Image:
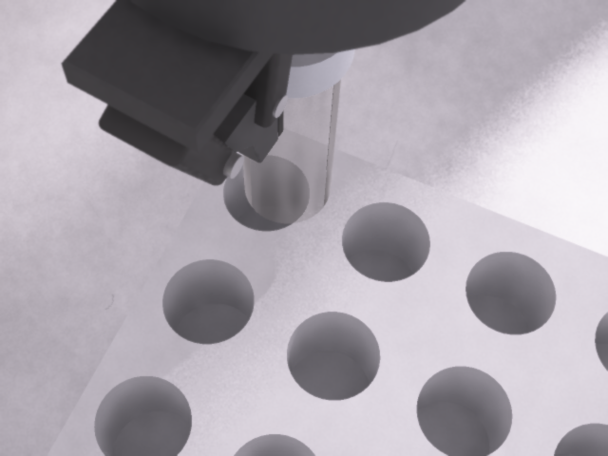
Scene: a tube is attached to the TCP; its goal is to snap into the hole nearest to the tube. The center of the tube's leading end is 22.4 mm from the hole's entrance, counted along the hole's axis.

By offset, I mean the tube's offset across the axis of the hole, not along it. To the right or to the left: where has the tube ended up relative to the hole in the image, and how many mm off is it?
To the right, 5.6 mm
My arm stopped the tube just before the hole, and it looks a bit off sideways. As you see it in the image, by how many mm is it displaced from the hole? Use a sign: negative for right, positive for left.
-5.6 mm
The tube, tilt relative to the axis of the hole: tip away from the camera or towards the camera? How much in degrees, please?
0°
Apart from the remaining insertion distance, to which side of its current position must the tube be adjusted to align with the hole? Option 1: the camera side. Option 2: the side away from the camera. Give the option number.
2
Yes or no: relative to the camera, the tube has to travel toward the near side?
No
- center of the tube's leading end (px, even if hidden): (287, 187)
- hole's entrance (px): (266, 192)
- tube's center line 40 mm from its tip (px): (289, 98)
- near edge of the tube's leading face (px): (287, 221)
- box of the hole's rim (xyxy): [223, 155, 309, 231]
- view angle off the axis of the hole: 29°
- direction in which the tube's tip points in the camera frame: [-0.02, 0.45, 0.89]
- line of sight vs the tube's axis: 29°
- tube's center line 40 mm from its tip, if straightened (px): (289, 98)
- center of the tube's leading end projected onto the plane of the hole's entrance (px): (286, 227)
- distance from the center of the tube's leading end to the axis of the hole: 12.2 mm
